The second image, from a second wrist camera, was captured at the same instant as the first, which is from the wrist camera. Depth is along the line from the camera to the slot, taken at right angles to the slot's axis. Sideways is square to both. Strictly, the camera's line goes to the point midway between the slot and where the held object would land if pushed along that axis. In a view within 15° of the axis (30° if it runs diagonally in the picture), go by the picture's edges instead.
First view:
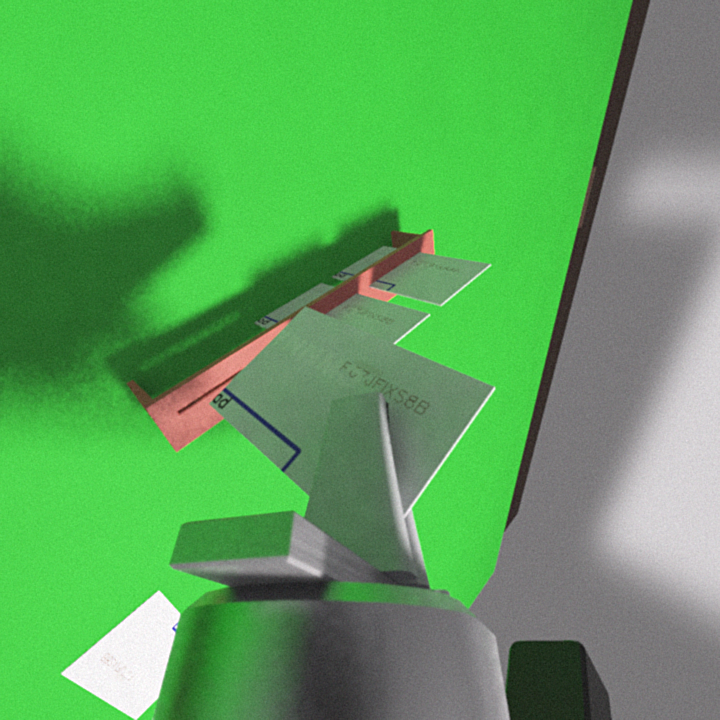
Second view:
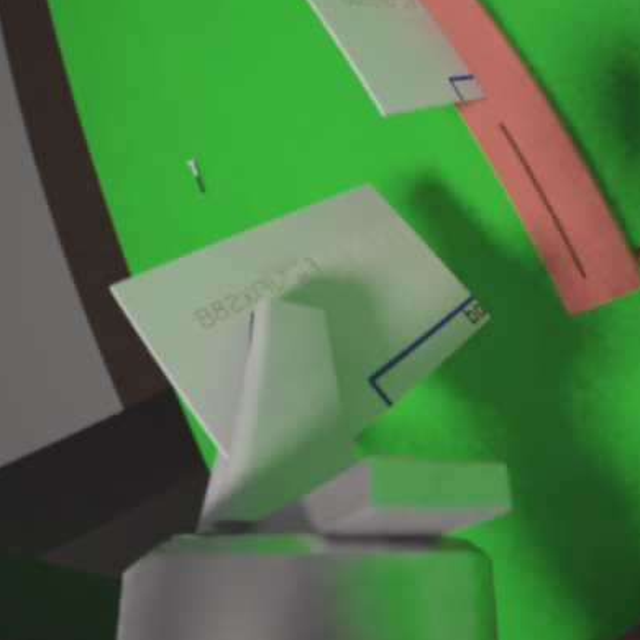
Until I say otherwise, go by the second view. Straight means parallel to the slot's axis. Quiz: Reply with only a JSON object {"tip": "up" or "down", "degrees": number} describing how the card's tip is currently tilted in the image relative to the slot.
{"tip": "up", "degrees": 2.1}

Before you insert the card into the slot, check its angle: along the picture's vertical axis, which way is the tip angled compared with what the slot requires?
Up

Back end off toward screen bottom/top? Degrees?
Toward screen bottom, 2.1°

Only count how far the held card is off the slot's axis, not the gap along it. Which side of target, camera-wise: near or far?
Far.

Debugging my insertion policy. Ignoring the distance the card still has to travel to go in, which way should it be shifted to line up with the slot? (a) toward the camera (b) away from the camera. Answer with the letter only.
a

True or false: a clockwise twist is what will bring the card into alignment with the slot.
True

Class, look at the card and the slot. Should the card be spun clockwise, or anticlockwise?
clockwise
